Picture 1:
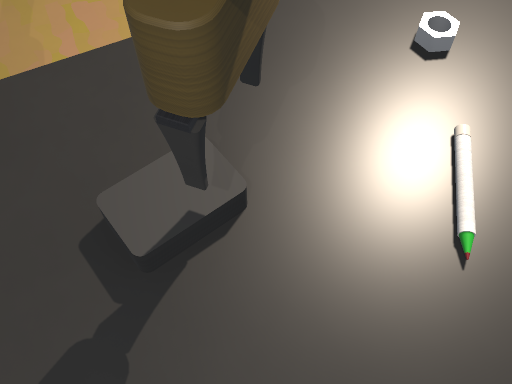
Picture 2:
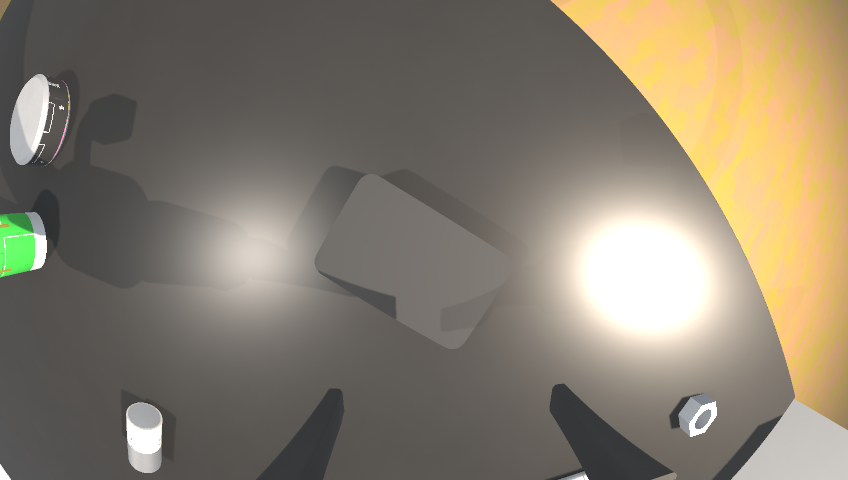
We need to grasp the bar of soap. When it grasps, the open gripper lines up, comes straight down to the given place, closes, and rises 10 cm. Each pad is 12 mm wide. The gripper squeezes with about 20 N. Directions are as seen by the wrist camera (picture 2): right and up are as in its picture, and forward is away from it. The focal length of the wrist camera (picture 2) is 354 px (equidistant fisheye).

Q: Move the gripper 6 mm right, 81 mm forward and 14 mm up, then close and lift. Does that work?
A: No

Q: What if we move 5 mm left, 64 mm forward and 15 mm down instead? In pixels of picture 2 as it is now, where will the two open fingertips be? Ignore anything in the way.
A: (360, 374) and (499, 374)

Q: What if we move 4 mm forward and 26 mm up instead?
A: (342, 330) and (552, 328)

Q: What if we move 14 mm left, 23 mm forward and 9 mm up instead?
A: (321, 357) and (503, 358)

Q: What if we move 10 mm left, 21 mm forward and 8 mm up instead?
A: (330, 360) and (513, 360)

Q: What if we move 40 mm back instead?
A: (312, 465) and (595, 454)

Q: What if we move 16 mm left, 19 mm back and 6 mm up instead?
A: (279, 407) and (523, 412)

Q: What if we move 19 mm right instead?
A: (395, 405) and (595, 392)
